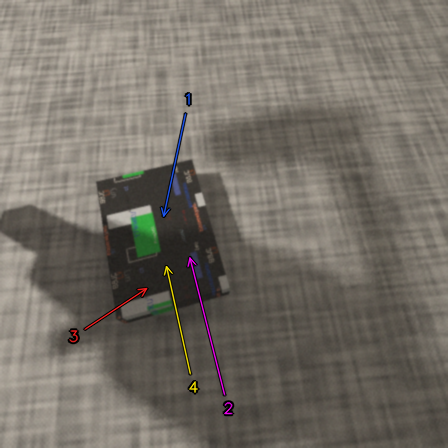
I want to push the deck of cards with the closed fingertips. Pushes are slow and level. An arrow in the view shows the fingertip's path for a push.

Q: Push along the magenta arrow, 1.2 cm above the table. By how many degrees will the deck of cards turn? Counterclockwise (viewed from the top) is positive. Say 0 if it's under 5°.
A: 6
